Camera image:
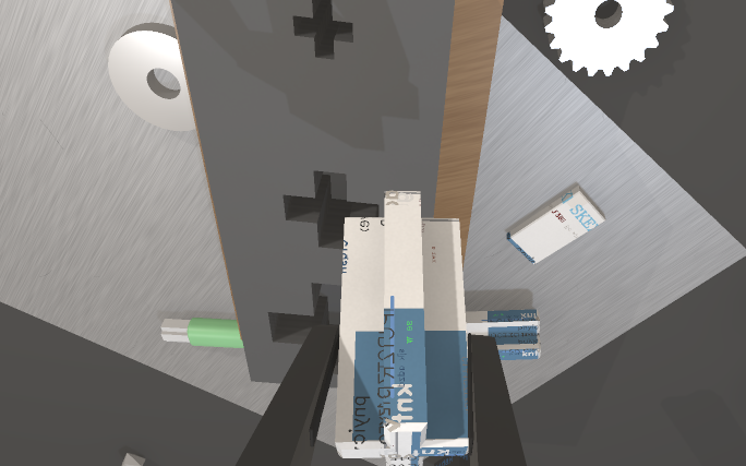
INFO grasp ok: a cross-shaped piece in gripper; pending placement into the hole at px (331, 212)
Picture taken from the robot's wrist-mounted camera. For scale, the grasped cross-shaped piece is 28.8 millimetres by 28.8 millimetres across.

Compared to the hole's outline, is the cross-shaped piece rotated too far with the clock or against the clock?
against
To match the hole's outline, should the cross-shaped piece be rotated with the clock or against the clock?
with
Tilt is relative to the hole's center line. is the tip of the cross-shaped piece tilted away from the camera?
no
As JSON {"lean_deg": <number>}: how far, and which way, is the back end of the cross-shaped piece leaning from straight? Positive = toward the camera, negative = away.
{"lean_deg": -13.2}
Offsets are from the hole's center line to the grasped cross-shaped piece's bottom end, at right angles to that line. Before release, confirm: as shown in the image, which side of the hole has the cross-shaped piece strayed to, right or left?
Right
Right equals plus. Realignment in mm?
-20.3 mm
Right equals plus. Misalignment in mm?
20.3 mm
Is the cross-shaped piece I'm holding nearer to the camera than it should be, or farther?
It's nearer than it should be.
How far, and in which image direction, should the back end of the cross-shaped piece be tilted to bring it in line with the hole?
7.6° to the left
